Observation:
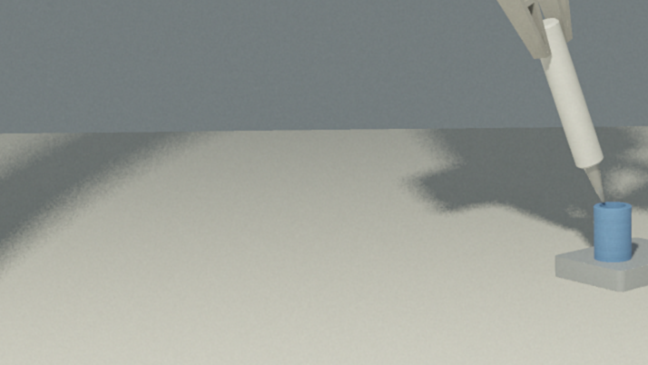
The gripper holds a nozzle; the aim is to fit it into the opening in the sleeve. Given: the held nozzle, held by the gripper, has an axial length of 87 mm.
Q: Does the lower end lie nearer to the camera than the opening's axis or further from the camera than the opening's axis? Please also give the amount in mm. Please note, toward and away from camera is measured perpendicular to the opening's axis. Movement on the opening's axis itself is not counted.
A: Can't tell exactly from this view: probably between 2.0 mm nearer and 8.0 mm further. I'd look again from closer, or from another side.

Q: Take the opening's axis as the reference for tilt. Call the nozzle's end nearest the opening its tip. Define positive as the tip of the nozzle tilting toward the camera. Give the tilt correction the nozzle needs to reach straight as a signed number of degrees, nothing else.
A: 12

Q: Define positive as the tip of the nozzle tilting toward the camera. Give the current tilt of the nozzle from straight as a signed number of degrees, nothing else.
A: -12

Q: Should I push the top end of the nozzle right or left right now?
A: Right
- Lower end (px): (603, 201)
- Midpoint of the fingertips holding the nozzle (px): (553, 48)
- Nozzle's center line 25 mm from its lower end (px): (586, 152)
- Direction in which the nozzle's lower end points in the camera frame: [0.33, 0.88, 0.34]
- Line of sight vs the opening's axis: 79°
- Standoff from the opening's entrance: 1.2 mm
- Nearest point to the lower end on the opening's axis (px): (612, 202)
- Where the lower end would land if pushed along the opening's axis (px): (603, 204)
